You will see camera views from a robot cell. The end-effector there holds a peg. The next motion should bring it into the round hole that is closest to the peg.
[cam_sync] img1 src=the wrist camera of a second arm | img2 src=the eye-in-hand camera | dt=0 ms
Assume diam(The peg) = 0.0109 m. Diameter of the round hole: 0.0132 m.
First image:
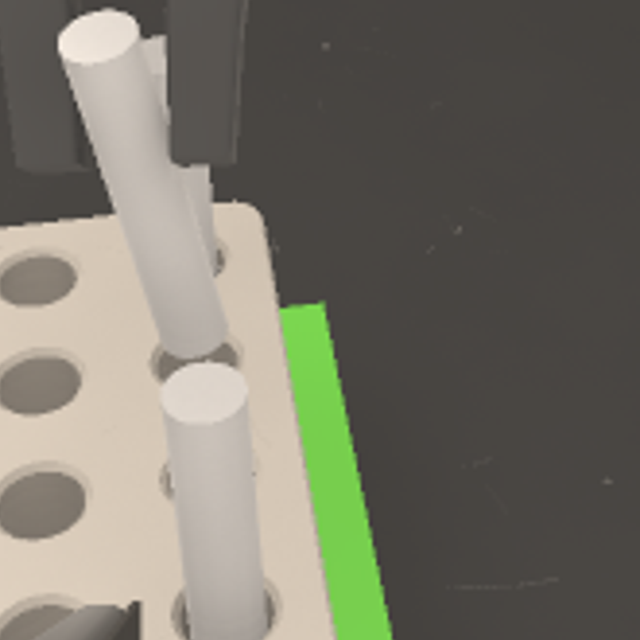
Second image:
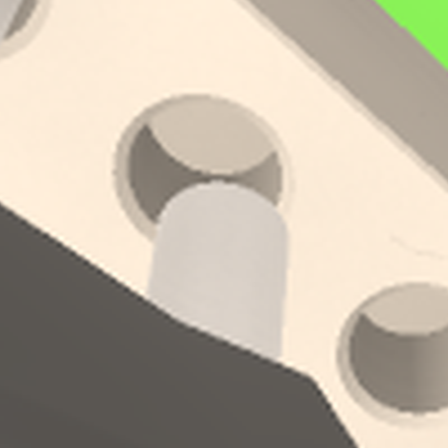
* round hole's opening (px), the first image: (197, 359)
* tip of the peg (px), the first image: (194, 331)
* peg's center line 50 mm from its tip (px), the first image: (118, 98)
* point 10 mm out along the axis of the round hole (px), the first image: (192, 313)
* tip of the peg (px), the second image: (224, 238)
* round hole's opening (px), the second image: (205, 180)
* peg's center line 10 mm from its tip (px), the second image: (215, 305)
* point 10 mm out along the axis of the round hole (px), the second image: (197, 224)
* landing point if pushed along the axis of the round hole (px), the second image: (228, 200)
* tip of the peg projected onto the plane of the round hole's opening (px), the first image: (198, 371)
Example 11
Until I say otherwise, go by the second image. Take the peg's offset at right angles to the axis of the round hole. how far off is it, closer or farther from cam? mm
farther, 1.5 mm
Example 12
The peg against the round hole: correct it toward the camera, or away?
toward the camera
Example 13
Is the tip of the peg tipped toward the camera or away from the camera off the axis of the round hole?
toward
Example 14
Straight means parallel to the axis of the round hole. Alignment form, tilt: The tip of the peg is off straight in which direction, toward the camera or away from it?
The tip is off straight by 10° toward the camera.
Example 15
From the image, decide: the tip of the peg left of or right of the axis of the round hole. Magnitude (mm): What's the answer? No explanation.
right, 2.2 mm
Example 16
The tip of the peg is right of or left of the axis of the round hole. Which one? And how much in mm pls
right, 2.2 mm
